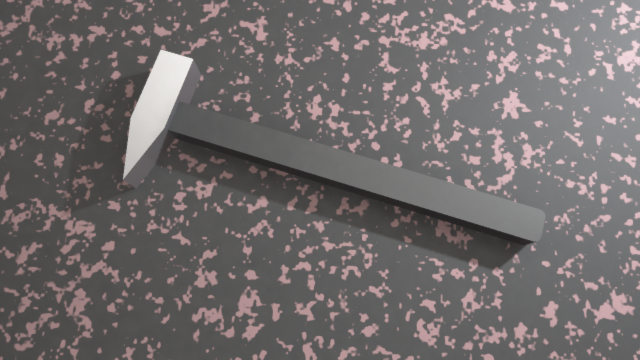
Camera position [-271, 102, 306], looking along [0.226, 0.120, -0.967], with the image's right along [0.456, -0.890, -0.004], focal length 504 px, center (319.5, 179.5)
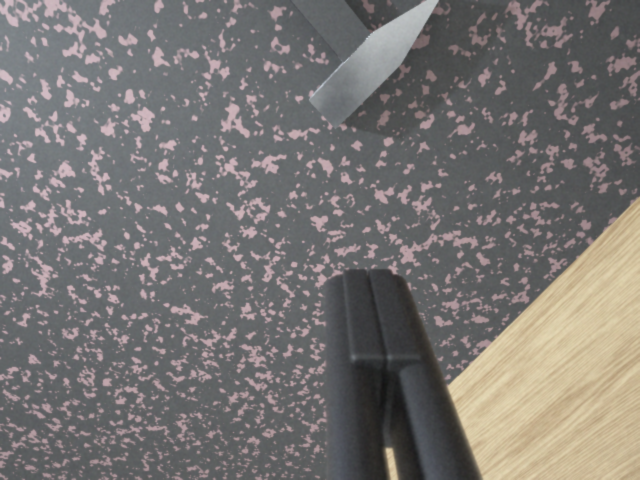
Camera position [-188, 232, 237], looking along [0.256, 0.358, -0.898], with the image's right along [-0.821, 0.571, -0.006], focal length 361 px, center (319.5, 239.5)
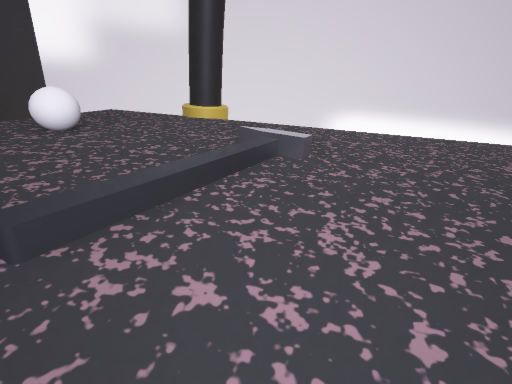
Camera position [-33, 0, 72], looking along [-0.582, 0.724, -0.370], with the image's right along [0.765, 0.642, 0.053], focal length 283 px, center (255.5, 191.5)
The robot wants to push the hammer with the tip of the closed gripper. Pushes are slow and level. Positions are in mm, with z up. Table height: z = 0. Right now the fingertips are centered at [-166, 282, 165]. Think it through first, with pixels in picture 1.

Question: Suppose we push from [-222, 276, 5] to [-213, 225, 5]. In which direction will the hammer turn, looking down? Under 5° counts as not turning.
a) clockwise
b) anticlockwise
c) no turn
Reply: Center of mass: [189, 119]
Path: [114, 114] to [190, 137]
Looking along the push, its line passes 10 mm right of the center of mass.
Pushing on the right turns it counterclockwise.
Answer: b
